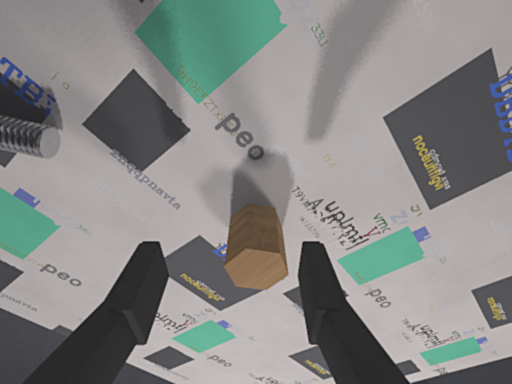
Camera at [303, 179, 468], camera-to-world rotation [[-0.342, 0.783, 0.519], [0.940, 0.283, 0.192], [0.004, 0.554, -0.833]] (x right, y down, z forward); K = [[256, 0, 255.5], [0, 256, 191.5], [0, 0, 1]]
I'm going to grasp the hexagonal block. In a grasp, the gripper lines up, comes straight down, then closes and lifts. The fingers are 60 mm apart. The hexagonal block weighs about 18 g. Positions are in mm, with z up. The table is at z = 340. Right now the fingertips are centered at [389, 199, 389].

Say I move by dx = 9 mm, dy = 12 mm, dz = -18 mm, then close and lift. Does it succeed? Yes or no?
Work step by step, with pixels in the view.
Open fingertips: [194, 248] and [307, 248]
Their height above the table: 31 mm
Way in: clear.
The fingers overlap it by 7 mm from their tips.
Width at the pads: 32 mm
Once gripped, the pads press on it about 10° from head-on.
Weight: about 18 g
Center of mass: [256, 244], 8 mm horizontally from the middle of where it's gripped
The pads can hold that.
Answer: Yes
